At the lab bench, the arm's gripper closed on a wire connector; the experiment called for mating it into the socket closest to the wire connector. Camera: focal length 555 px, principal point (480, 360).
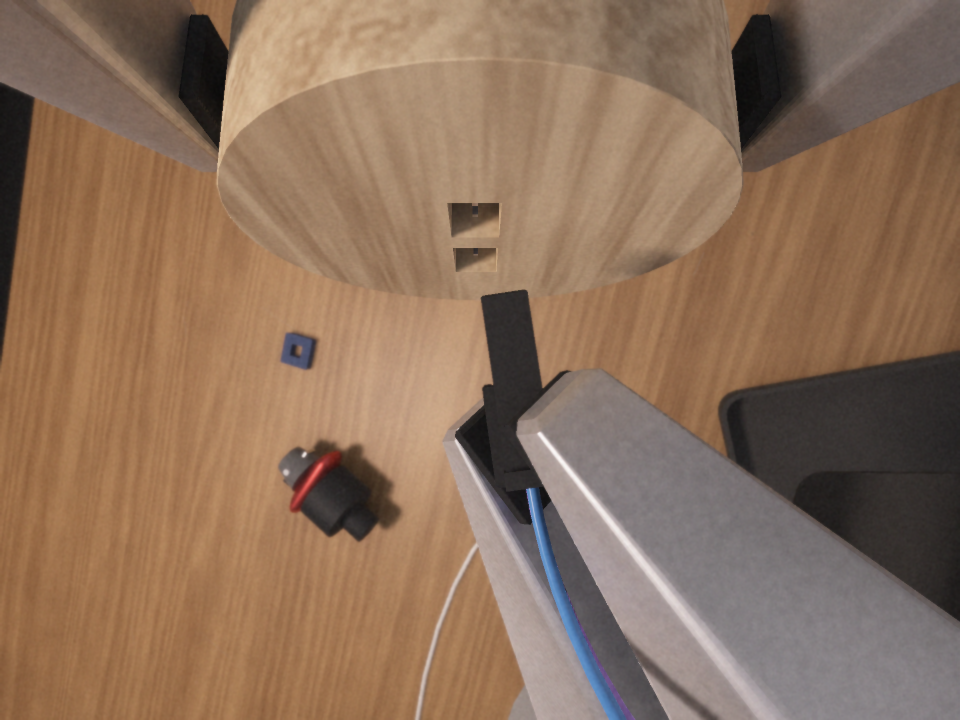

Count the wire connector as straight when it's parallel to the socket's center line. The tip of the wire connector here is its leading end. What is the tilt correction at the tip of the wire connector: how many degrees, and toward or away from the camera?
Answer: 4° away from the camera
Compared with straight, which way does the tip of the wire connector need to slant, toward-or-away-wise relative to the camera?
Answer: Away from the camera
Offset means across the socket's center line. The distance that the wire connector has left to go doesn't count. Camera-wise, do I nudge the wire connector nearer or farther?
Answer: nearer
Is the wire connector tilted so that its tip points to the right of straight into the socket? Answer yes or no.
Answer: no
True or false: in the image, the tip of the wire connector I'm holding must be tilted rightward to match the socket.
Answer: True
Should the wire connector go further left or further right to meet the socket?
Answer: left
